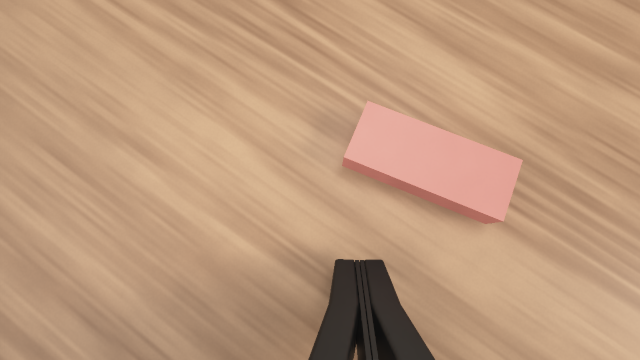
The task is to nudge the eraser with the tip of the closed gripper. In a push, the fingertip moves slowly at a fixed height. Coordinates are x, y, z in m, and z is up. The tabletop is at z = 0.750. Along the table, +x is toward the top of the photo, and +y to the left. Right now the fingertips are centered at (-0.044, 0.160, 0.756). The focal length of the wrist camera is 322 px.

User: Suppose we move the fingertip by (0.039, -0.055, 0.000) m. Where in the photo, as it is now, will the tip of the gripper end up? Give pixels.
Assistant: (521, 159)

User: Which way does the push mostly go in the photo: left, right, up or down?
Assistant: right

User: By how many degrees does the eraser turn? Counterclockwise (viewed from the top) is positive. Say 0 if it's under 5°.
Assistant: 43

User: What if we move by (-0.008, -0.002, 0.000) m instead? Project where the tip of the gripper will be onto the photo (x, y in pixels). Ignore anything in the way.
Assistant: (364, 309)

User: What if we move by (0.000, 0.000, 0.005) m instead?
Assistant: (359, 282)

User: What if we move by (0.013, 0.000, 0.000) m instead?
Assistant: (356, 236)
